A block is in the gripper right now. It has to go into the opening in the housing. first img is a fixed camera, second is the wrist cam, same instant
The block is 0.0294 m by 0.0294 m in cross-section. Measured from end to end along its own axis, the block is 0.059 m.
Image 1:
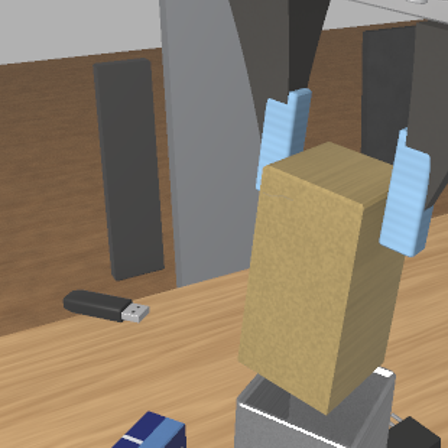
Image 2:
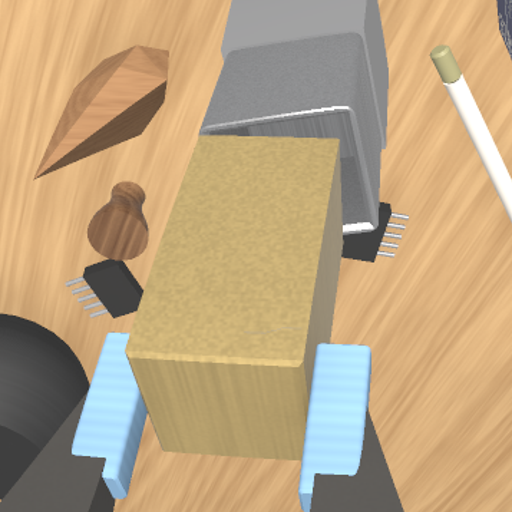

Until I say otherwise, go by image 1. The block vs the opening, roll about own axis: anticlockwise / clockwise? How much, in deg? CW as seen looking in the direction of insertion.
9.6° clockwise
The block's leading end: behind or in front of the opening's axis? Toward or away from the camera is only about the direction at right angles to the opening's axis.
In front
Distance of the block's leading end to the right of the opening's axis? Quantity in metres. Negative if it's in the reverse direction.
-0.0027
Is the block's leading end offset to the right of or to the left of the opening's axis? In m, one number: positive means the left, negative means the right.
0.0027
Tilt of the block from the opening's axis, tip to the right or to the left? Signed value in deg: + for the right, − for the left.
-3.6
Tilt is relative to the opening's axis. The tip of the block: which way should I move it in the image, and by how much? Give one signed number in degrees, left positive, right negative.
-3.6°
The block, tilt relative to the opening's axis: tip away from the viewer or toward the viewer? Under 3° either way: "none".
none
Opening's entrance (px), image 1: [319, 386]
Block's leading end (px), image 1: [311, 363]
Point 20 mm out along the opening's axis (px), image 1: [324, 327]
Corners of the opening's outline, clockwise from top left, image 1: [294, 339], [388, 373], [348, 442], [244, 399]
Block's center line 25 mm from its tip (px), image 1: [324, 285]
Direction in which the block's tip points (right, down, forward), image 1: [-0.14, 0.95, 0.29]
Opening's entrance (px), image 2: [290, 181]
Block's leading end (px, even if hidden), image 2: [274, 189]
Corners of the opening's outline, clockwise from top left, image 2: [208, 135], [344, 115], [368, 225], [244, 240]
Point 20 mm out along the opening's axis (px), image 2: [281, 237]
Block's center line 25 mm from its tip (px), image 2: [254, 271]
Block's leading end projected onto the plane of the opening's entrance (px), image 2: [281, 153]
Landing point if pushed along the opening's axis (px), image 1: [308, 403]
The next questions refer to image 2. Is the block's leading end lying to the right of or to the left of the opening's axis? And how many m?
0.0033 m left
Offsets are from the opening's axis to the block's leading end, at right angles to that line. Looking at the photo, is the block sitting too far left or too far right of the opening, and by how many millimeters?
Too far left, 3.3 mm
